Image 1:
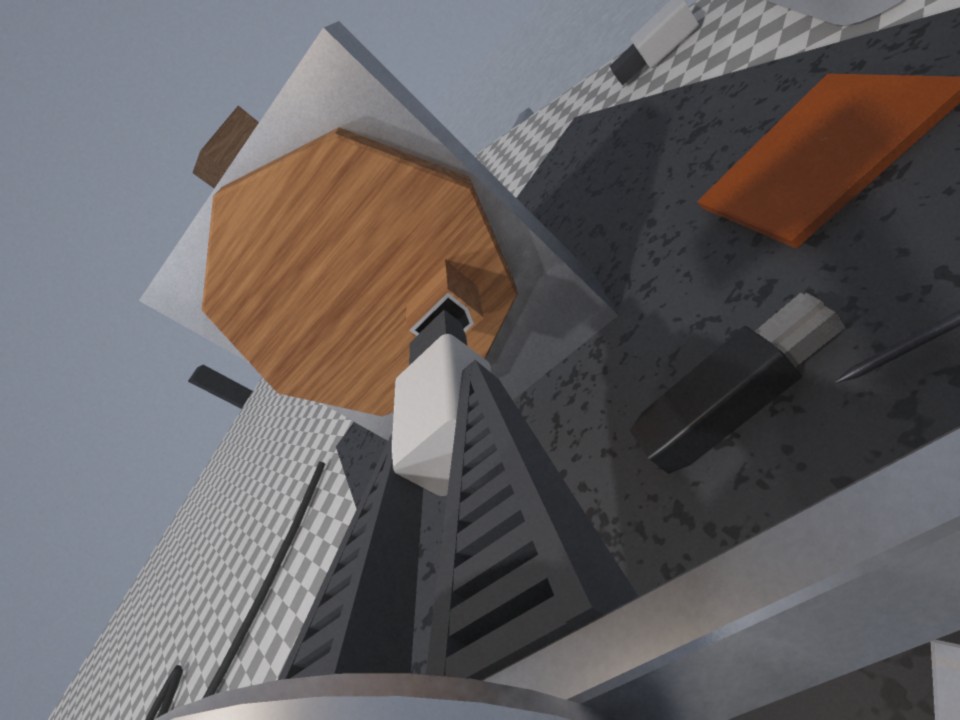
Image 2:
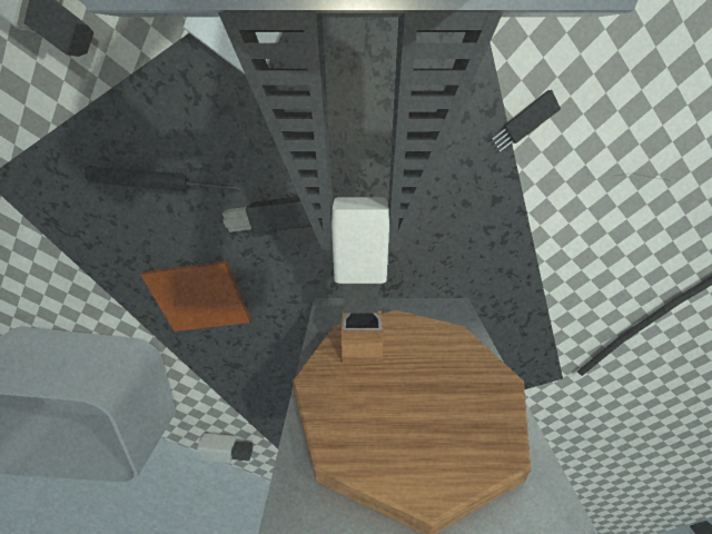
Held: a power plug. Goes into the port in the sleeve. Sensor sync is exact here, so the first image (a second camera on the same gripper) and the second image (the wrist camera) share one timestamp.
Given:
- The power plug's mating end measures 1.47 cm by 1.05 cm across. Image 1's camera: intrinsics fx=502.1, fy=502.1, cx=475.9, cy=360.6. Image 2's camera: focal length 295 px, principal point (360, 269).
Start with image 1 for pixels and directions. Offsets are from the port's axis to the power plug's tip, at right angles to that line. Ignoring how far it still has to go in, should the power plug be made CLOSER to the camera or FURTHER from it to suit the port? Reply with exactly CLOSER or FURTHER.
FURTHER
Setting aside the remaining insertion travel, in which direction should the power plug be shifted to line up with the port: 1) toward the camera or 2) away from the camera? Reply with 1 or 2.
2
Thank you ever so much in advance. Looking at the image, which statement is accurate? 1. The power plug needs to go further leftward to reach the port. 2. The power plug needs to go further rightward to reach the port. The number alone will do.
2
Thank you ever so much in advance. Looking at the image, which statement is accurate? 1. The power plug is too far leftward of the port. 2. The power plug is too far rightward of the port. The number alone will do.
1
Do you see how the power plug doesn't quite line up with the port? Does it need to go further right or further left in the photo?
It needs to go further right.
